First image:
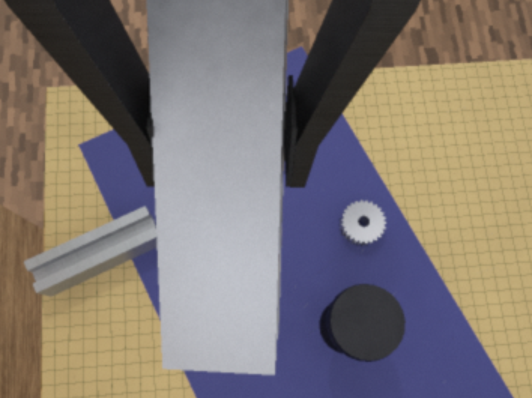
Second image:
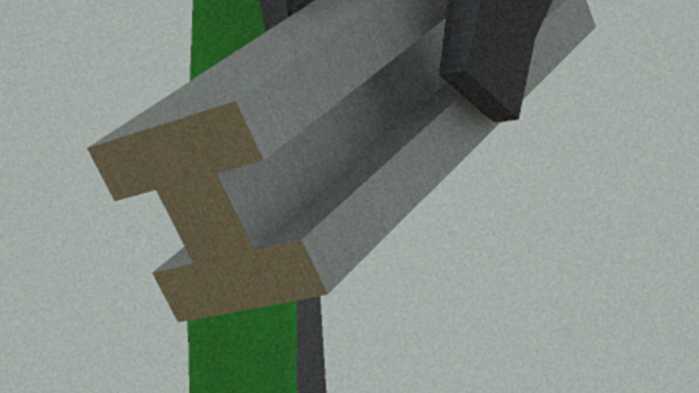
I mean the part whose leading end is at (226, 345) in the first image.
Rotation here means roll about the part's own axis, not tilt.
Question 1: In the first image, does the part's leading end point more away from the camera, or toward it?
Away

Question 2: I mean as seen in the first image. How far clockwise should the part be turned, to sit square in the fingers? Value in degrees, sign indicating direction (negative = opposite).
-5.8

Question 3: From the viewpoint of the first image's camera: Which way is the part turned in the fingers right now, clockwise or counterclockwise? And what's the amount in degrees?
Clockwise, 5.8 degrees

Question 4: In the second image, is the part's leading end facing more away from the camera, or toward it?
Toward
